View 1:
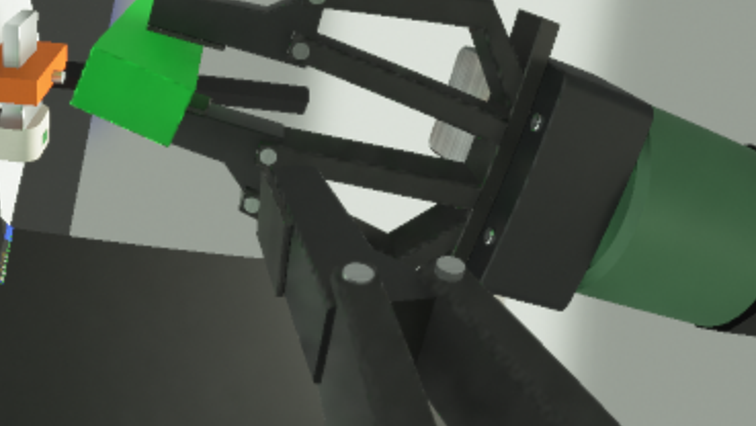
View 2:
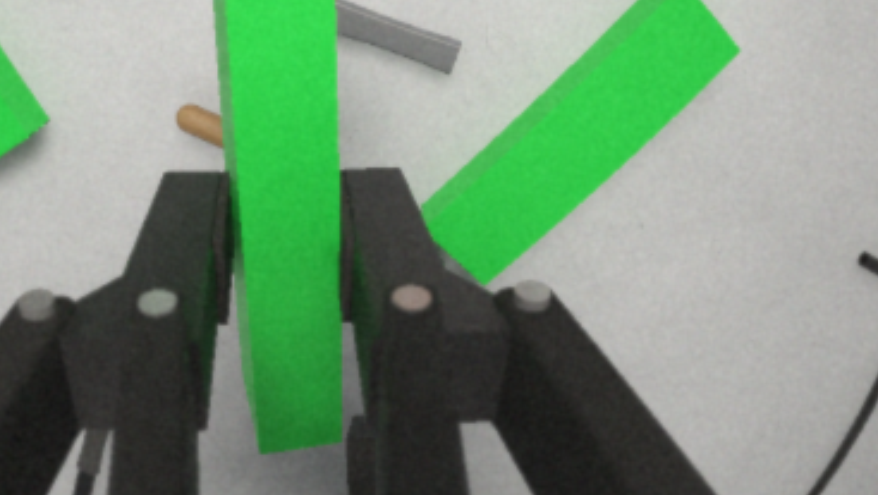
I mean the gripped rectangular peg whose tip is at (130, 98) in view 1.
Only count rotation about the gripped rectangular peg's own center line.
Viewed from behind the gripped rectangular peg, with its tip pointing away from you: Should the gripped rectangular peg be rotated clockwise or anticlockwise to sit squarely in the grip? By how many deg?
clockwise, 9°
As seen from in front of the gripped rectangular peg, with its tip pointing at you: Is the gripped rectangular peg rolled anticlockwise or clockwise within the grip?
clockwise
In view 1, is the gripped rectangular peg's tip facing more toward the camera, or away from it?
toward
